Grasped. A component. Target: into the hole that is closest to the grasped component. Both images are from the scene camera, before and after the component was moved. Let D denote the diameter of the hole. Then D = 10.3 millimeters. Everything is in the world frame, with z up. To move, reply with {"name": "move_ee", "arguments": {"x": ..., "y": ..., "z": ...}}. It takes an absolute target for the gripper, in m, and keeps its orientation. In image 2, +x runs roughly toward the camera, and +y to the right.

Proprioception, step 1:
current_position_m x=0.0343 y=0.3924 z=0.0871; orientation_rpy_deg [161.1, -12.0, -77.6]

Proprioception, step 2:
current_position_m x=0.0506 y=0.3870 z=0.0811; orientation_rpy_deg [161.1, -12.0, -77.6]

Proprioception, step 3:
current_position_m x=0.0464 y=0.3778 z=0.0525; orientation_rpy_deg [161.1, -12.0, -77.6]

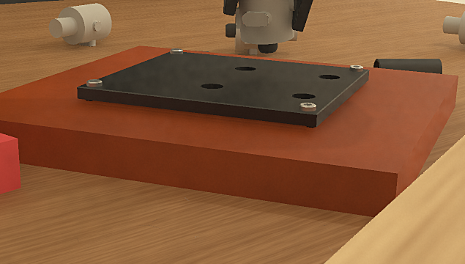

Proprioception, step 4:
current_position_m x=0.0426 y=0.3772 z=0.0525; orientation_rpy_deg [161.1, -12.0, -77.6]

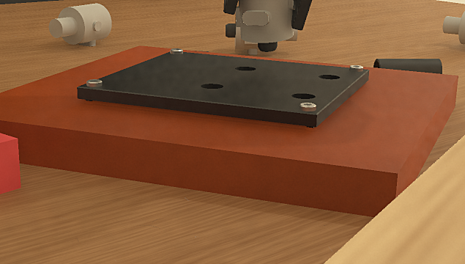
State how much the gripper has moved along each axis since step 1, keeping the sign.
x=0.0083 y=-0.0152 z=-0.0346
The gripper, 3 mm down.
{"name": "move_ee", "arguments": {"x": 0.0426, "y": 0.3772, "z": 0.0495}}
